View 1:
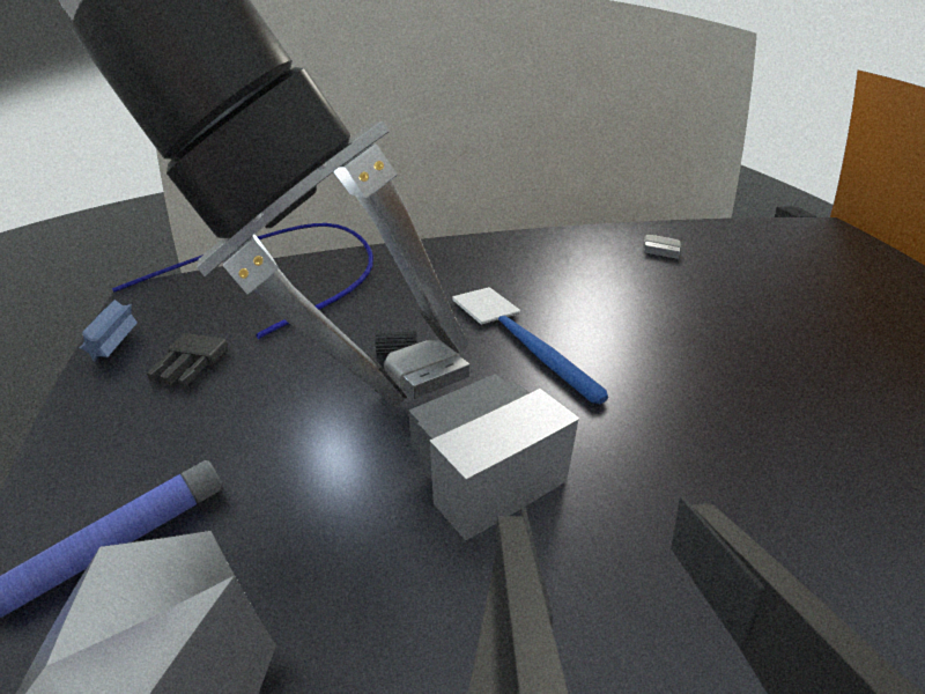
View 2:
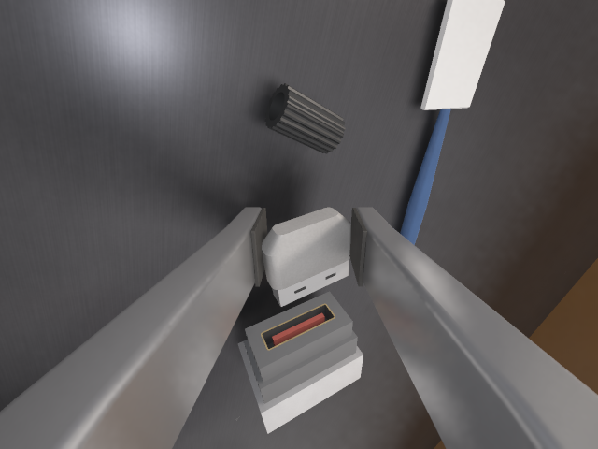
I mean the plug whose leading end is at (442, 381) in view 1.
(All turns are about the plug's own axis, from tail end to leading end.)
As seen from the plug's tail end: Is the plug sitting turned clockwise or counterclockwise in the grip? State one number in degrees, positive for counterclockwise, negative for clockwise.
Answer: 29
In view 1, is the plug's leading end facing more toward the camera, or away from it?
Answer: Toward
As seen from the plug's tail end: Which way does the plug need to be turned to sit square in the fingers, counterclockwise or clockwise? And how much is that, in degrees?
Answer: 29° clockwise
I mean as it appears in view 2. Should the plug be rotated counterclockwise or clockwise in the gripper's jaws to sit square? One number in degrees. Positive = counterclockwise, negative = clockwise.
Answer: -29
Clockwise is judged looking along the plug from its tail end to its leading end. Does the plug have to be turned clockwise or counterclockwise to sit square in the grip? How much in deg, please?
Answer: 29° clockwise
